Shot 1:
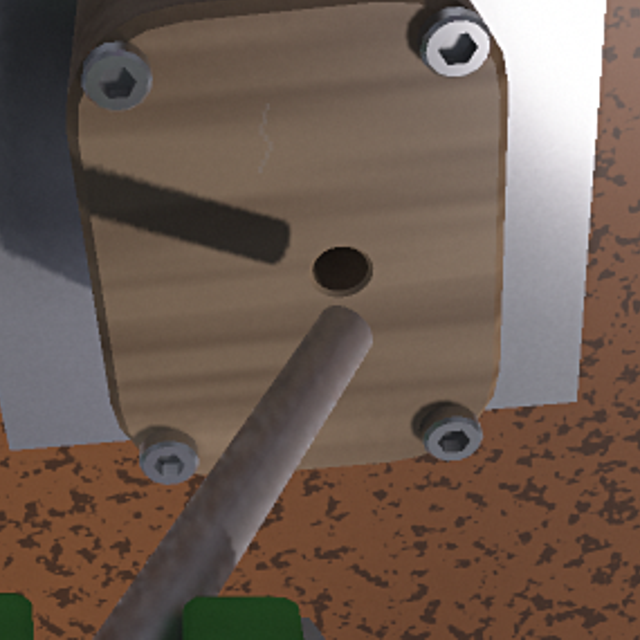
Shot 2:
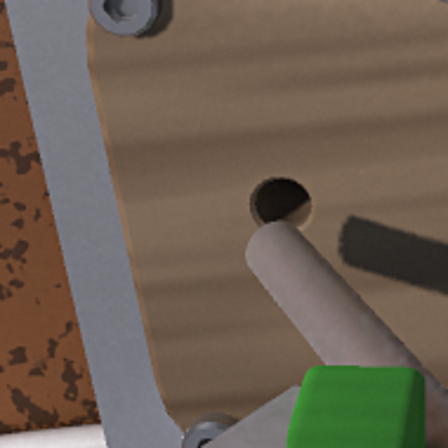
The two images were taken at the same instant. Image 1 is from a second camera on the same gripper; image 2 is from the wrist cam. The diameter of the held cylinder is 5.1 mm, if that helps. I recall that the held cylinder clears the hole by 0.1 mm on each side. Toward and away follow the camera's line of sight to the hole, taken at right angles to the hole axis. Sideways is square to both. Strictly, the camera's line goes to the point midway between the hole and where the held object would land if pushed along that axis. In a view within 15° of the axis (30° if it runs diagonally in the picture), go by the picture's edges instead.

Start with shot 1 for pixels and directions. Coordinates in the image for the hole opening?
(341, 271)
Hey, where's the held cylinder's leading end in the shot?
(345, 330)
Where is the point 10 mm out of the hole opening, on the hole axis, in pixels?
(361, 346)
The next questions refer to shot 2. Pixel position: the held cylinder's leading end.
(273, 248)
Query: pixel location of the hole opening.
(282, 206)
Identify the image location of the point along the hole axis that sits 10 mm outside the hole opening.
(256, 260)
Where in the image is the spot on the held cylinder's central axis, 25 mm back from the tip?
(402, 398)
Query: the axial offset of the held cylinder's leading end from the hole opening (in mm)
7.9 mm
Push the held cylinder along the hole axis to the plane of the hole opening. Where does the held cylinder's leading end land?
(293, 206)
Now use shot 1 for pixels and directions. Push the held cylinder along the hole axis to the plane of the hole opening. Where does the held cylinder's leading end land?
(330, 271)
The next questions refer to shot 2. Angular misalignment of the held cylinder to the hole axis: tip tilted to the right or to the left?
Left
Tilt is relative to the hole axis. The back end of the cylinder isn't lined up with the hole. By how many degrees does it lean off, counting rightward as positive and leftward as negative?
+30°
